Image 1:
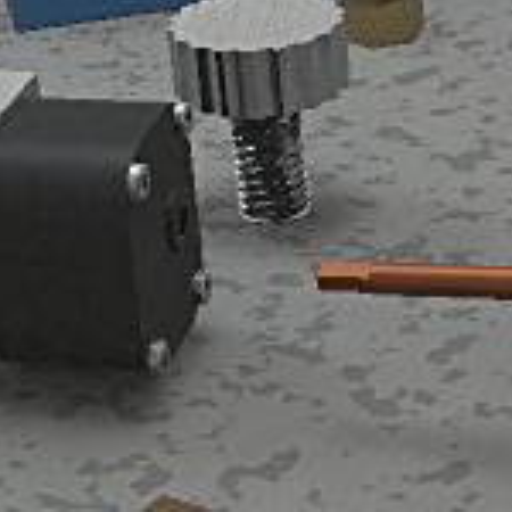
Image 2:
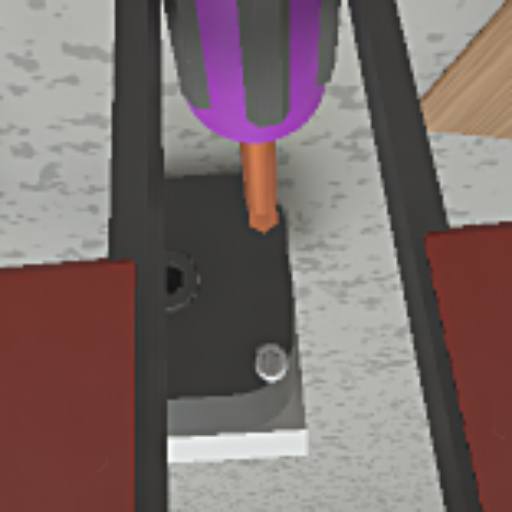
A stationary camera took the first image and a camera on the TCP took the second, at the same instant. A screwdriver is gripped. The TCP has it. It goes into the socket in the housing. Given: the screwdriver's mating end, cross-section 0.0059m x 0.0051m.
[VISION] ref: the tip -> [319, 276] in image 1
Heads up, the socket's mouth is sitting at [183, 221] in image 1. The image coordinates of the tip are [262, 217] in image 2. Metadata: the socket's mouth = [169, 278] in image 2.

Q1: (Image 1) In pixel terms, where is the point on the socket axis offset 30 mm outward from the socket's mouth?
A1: [334, 229]

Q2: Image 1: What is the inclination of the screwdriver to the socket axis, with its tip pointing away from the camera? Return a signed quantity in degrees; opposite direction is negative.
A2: +2.0

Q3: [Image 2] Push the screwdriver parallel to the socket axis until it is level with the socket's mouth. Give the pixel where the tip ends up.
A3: [269, 276]

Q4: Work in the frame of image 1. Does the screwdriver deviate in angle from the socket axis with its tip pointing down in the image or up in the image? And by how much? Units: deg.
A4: Down, 1.6 deg

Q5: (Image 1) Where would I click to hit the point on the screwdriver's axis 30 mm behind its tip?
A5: [484, 282]

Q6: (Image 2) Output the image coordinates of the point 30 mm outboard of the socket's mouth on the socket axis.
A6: [150, 225]

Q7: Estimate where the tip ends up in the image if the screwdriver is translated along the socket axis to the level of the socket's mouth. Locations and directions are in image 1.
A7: [150, 266]

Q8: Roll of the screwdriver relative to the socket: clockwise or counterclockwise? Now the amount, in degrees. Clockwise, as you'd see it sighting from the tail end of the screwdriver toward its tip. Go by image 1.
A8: Can't tell exactly from this view: probably between 6.0 deg clockwise and 24.0 deg counterclockwise. A closer look or another angle would help.

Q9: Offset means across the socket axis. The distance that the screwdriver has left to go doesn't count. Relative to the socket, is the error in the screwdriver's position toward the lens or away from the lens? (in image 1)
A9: Toward the lens

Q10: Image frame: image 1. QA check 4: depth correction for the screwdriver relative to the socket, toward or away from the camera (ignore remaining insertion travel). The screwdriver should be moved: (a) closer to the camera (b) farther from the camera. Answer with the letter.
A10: b

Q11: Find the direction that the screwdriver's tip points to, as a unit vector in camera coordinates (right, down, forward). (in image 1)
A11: [-0.90, 0.07, 0.44]
